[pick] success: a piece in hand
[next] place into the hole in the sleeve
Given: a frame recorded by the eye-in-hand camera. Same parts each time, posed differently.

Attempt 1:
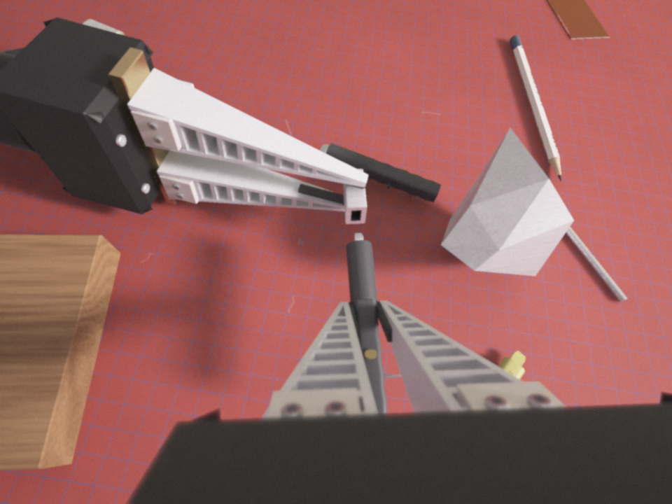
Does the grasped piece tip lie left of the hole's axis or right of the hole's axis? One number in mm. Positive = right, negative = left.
0
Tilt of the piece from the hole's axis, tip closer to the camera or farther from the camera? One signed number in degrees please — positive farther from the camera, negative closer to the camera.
-5
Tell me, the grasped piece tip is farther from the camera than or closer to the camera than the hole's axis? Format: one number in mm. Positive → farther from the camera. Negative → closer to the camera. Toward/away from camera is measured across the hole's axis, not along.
0
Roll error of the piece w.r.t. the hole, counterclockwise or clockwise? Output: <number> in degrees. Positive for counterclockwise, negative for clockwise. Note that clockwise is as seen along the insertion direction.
0
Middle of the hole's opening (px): (356, 215)

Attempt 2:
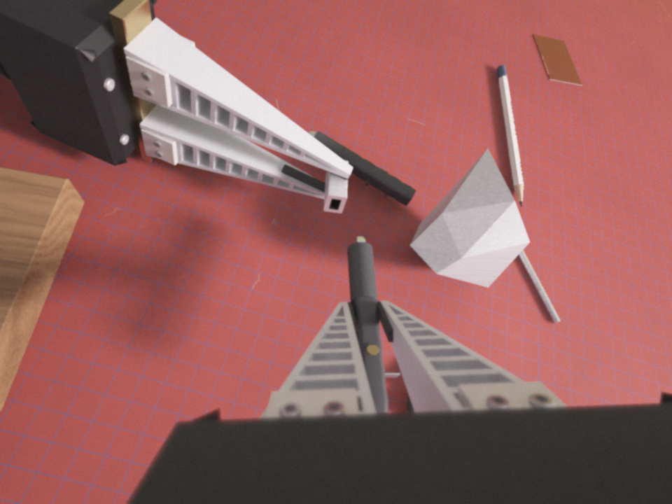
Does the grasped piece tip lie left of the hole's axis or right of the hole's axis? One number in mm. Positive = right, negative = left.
+12
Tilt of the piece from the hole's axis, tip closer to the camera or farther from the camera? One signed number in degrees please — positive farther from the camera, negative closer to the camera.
+3
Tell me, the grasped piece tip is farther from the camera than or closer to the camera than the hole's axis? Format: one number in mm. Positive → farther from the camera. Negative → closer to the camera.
+3
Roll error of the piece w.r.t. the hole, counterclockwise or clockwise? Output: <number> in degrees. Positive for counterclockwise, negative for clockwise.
0
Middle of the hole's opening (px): (335, 204)

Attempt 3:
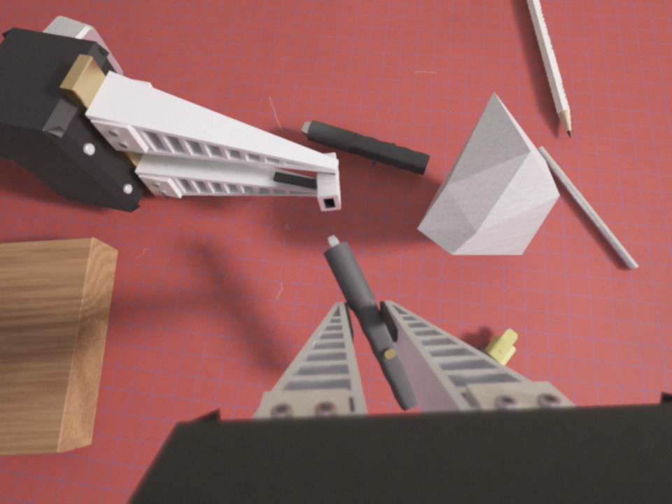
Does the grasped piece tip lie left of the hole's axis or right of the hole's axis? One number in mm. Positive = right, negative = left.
0
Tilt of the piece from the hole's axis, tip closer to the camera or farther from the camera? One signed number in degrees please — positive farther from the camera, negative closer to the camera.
-11
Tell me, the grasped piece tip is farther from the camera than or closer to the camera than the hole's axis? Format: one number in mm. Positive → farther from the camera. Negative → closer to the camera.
-1
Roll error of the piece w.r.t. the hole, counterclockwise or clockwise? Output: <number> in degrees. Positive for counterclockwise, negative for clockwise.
-7
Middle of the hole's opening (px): (329, 203)

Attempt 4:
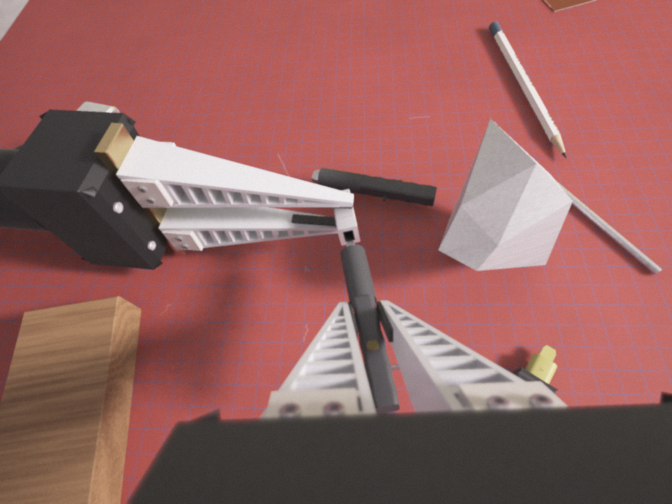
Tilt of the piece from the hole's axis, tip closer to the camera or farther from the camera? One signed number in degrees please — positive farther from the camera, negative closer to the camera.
+5
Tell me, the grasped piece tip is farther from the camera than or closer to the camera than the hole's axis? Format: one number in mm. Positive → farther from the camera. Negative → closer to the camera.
+3
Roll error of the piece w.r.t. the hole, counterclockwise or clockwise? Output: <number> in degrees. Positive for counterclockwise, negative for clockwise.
-1
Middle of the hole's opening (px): (349, 236)

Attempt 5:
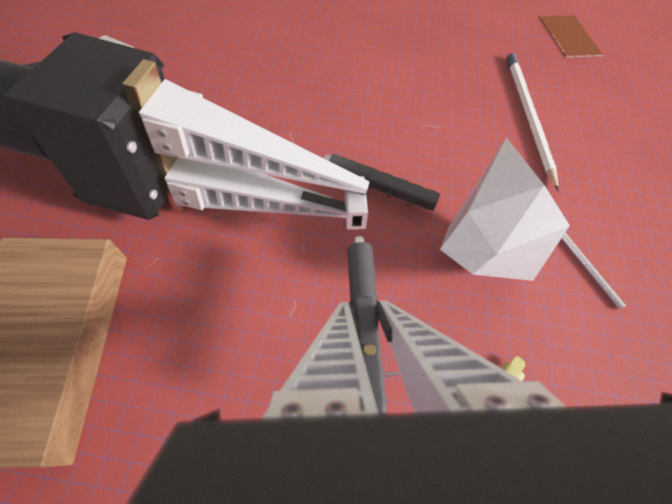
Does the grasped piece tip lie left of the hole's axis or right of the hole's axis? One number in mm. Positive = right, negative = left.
0
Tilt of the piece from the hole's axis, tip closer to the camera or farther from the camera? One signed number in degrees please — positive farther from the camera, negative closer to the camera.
0
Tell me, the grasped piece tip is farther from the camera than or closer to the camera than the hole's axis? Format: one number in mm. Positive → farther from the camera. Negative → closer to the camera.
0
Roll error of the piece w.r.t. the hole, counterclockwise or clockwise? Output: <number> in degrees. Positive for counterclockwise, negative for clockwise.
0
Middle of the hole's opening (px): (357, 221)

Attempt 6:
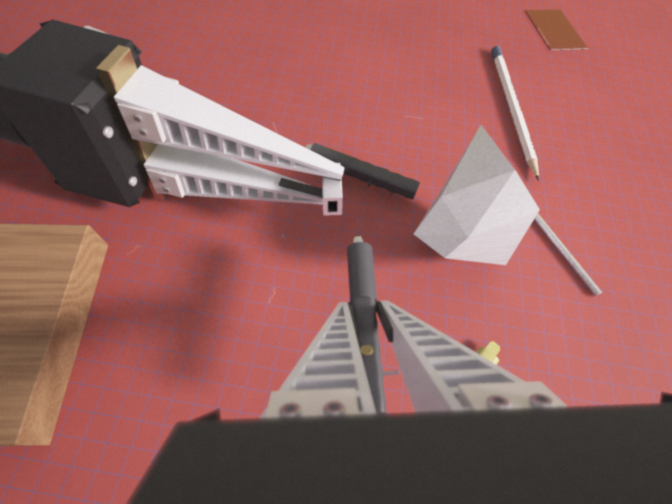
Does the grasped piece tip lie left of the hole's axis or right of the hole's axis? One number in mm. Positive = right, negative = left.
+12
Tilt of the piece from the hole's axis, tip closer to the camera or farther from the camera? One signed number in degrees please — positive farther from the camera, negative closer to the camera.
0
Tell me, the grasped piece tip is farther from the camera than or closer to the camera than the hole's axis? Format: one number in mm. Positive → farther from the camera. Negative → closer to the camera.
+3
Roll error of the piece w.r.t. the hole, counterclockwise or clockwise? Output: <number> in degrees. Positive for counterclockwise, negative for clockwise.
+11
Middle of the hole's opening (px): (332, 206)

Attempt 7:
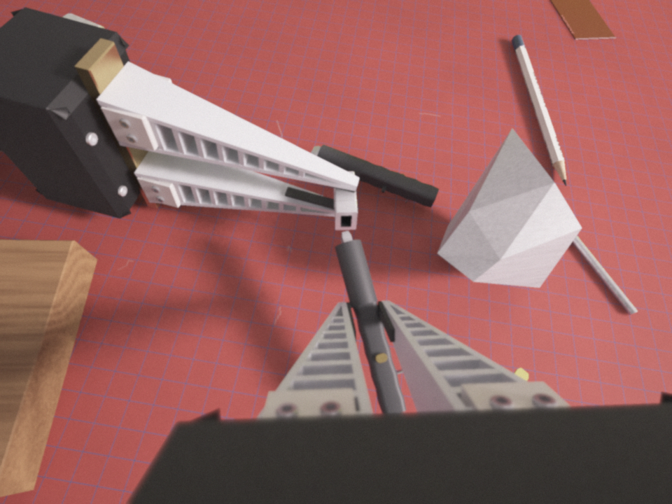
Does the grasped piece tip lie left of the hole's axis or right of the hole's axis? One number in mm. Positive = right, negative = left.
-1
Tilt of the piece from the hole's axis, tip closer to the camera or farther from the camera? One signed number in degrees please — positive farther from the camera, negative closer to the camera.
-20
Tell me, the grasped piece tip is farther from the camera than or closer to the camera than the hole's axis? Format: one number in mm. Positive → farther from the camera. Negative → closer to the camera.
+2
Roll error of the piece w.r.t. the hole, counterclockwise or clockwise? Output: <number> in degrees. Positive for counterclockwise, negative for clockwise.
0
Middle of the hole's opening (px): (346, 221)
